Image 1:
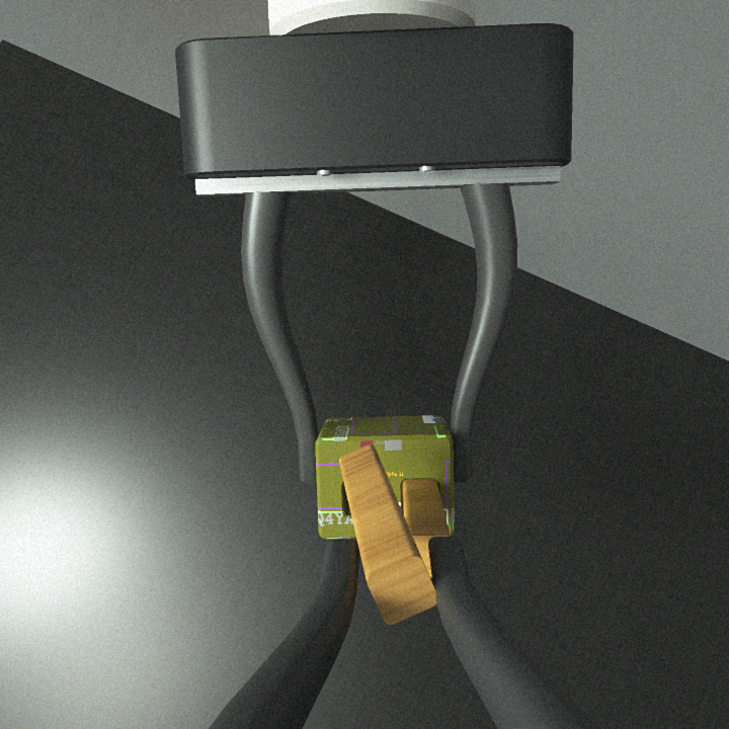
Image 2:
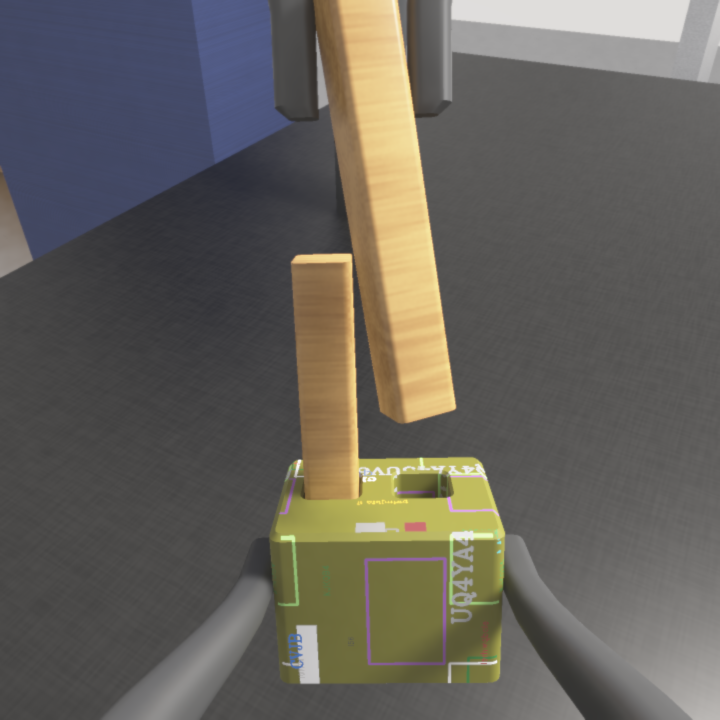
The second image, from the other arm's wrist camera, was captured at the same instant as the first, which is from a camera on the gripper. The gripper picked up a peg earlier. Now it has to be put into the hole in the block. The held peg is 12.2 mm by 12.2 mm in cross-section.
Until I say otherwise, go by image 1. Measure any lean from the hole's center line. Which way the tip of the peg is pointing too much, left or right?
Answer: It points too much to the left.
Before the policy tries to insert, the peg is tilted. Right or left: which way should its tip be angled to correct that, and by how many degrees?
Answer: Right, 8 degrees
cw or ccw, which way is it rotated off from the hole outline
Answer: ccw
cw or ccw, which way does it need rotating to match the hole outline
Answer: cw
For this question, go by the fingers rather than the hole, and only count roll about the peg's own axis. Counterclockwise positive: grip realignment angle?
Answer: -21°
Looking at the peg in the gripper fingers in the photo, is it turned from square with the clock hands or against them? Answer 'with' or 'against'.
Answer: against
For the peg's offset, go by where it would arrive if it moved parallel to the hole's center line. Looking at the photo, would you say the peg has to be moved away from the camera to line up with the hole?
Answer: Yes
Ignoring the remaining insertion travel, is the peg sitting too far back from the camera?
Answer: No.
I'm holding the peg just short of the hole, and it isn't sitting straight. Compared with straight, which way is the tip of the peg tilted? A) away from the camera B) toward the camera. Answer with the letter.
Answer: B
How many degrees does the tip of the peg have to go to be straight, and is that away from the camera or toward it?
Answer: 3°, away from the camera
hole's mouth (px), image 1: (361, 498)
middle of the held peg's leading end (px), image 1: (362, 467)
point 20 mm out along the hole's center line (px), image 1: (359, 517)
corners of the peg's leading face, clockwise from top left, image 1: (337, 458), (372, 442), (387, 476), (352, 491)
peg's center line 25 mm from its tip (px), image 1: (372, 496)
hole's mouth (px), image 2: (421, 483)
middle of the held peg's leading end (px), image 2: (417, 409)
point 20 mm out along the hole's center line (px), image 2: (421, 403)
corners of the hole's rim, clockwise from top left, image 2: (393, 471), (446, 470), (452, 496), (394, 497)
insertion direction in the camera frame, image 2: [0.03, 0.96, 0.29]
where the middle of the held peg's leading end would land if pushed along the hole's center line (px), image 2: (417, 524)
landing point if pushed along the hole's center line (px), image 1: (365, 447)
